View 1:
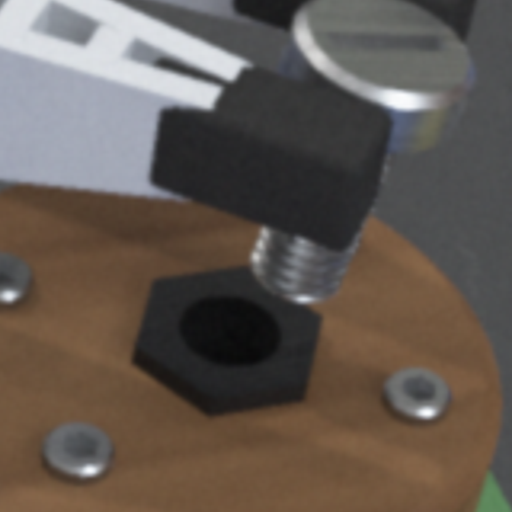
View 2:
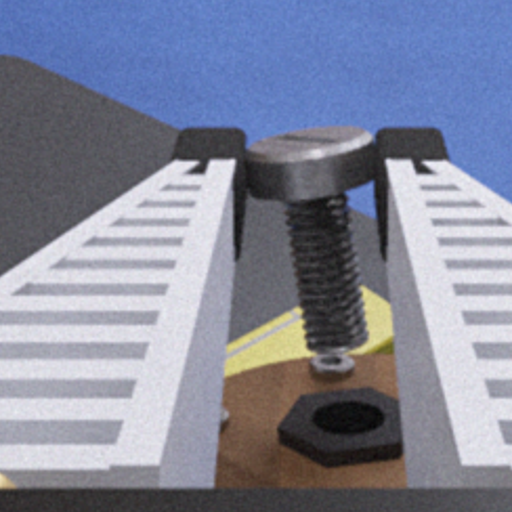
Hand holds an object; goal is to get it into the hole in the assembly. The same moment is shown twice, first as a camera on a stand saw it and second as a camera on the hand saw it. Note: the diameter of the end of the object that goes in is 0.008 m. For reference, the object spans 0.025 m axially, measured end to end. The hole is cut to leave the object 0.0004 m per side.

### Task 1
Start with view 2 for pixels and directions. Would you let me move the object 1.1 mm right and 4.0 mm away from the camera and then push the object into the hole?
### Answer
Not yet. That move goes the wrong way. Tilt the object's back end 6.9° right and 5.4° toward the camera, pivoting on its leading end. Shift the object 1.1 mm right and 4.0 mm toward the camera. Then guide it straight in.
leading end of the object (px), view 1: [294, 274]
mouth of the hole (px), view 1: [230, 330]
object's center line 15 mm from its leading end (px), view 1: [349, 137]
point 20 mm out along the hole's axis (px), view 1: [270, 156]
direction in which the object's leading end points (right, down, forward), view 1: [-0.39, 0.77, 0.51]
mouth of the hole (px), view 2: [348, 417]
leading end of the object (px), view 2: [337, 343]
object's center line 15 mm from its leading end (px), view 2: [319, 222]
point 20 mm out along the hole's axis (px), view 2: [345, 259]
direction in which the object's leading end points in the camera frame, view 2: [0.15, 0.97, 0.21]
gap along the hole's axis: 7.7 mm
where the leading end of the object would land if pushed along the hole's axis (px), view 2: [339, 402]
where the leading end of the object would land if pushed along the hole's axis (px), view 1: [279, 339]
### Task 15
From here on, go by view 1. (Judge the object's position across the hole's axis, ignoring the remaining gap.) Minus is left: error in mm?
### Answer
4.2 mm
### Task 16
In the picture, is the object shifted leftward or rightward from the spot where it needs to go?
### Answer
It's shifted rightward.
